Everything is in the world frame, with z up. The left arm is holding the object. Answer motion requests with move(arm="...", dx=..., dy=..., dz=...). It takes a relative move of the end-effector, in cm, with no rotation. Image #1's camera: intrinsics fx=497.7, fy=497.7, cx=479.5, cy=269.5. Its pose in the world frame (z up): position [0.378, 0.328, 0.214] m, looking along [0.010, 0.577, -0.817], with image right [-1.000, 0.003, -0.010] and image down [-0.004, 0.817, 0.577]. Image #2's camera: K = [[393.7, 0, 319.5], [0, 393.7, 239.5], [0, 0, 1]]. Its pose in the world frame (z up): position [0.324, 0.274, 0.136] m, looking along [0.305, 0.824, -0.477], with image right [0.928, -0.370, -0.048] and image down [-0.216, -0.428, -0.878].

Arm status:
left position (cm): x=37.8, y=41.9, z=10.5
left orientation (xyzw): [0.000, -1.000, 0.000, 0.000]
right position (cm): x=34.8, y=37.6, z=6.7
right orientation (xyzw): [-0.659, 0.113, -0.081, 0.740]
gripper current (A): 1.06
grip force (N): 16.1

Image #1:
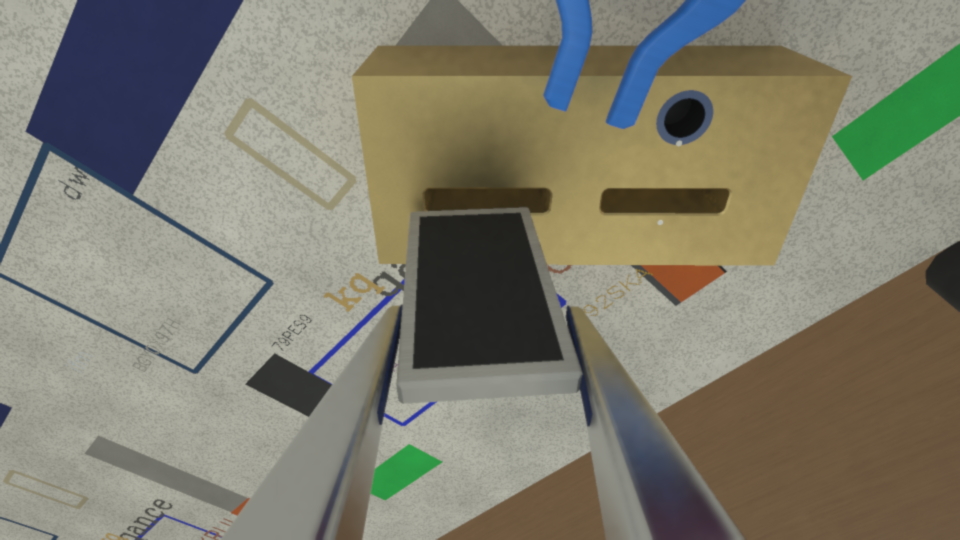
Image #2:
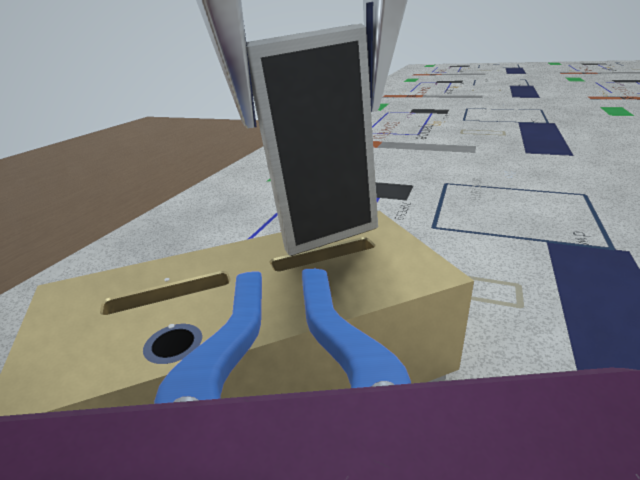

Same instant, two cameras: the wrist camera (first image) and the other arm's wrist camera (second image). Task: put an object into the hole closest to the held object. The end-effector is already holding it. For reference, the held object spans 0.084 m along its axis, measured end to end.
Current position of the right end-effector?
x=34.8, y=37.6, z=6.7
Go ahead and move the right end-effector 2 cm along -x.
move(arm="right", dx=-2.0, dy=0.0, dz=0.0)
